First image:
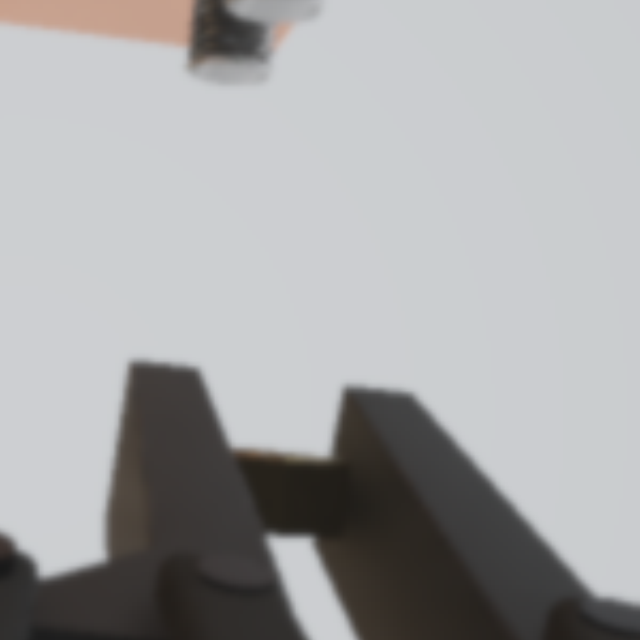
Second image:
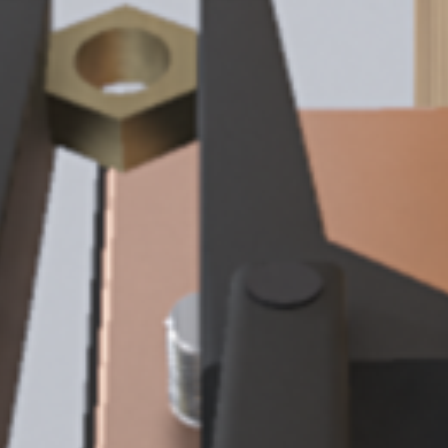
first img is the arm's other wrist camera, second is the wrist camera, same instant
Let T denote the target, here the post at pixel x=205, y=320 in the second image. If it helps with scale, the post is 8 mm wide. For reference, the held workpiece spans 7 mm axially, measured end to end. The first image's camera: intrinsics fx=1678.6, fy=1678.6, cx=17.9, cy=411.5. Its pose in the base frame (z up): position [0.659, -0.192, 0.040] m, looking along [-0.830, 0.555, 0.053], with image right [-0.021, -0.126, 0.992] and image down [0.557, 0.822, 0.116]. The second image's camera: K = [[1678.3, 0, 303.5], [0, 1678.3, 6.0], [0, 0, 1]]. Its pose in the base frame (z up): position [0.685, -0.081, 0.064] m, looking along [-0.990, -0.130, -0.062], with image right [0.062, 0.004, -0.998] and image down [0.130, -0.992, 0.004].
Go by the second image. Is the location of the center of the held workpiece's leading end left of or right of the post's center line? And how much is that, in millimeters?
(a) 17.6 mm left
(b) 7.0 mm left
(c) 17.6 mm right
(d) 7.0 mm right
b
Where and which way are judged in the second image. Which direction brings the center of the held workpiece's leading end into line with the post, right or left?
Right
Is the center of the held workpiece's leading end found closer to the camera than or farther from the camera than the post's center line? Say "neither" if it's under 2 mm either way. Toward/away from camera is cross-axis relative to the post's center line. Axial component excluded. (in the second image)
neither
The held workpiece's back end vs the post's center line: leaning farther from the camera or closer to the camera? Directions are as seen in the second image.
Farther
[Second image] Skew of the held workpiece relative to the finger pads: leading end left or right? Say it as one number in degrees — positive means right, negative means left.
1
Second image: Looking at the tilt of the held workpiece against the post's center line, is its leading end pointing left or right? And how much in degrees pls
1° right
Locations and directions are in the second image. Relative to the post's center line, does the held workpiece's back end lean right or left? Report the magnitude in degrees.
1° left
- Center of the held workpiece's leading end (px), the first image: x=269, y=452
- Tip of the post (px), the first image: x=228, y=74
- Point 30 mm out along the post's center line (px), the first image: x=193, y=406
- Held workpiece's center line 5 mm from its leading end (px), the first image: x=263, y=508
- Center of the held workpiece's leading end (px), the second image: x=126, y=115
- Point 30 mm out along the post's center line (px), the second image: x=204, y=132
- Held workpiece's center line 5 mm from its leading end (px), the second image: x=123, y=74
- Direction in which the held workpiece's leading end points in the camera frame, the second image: [-0.02, 0.76, 0.65]
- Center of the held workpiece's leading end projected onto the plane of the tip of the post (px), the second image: x=137, y=327
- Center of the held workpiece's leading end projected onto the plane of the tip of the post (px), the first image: x=306, y=81
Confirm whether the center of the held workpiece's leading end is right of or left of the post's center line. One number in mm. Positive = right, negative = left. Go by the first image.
7.0
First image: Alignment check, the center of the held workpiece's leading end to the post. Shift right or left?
Left
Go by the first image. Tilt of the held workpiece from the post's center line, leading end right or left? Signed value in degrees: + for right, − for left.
0
